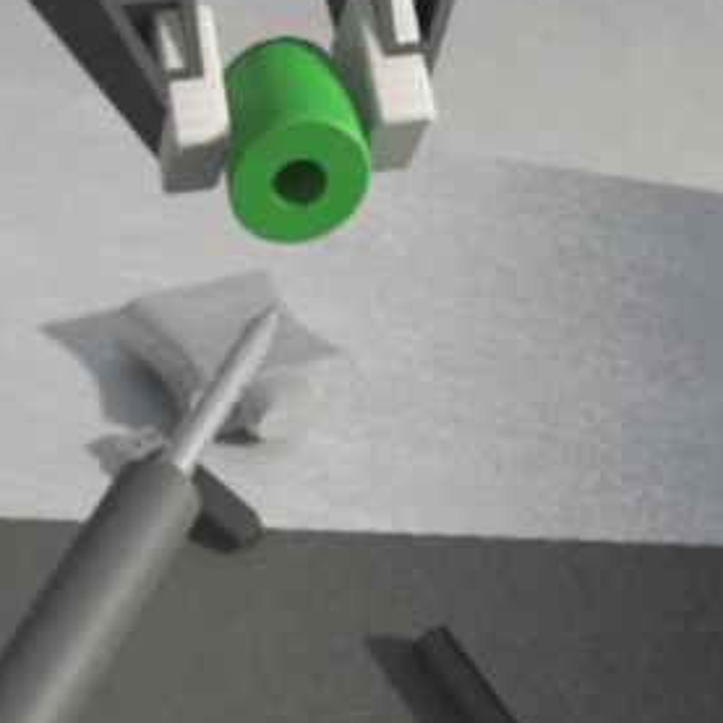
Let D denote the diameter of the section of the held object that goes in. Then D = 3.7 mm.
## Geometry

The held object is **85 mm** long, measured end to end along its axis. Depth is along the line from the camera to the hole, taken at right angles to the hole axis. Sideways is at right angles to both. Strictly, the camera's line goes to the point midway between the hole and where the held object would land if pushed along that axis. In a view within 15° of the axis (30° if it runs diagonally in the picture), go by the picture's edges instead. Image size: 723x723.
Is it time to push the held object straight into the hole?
Not yet. Swing the held object's tail end 28° to the right, pivoting on its tip. Move the held object 5.6 mm to the right and 5.1 mm nearer to the camera. Then push it straight in.
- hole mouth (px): x=299, y=184
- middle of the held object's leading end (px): x=276, y=304
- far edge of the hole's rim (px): x=304, y=207
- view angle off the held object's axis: 43°
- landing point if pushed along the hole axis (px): x=261, y=234
